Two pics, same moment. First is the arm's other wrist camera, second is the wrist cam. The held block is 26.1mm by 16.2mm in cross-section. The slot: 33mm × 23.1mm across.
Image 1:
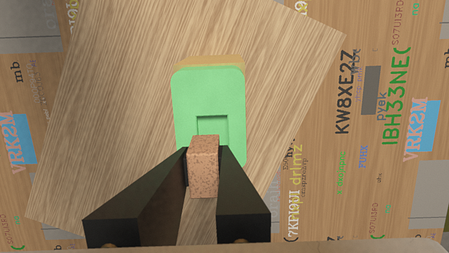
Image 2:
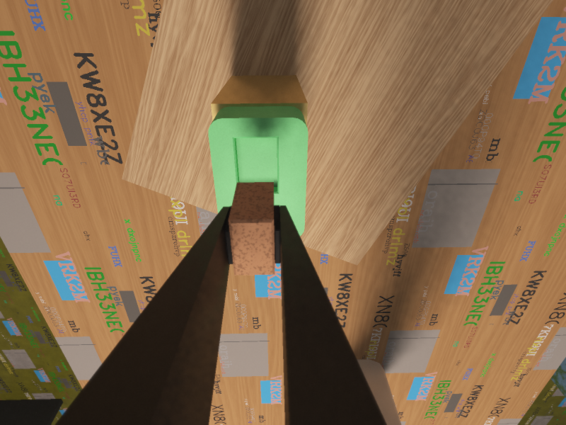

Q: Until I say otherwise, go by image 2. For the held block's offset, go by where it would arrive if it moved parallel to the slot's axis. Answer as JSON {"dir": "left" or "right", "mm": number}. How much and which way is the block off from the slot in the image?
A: {"dir": "right", "mm": 1.9}
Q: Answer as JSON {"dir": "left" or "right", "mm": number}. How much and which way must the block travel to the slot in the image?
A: {"dir": "left", "mm": 1.9}
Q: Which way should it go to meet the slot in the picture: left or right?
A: Left
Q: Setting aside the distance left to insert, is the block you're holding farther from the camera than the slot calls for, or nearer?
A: Farther
